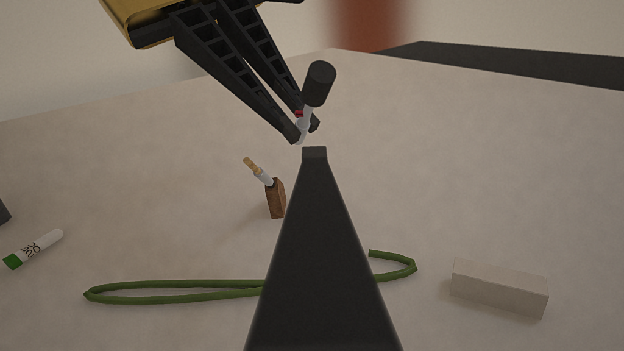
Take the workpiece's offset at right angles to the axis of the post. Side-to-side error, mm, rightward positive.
40.3 mm
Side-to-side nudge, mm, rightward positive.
-40.3 mm
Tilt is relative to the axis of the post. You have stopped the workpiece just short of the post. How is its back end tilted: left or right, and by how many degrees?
Right, 18°
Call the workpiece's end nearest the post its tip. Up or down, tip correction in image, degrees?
Up 8°
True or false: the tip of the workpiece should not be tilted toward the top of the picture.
False
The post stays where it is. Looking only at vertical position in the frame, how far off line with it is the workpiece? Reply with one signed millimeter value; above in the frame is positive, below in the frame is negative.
+9.3 mm
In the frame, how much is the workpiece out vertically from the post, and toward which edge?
9.3 mm, toward the top edge
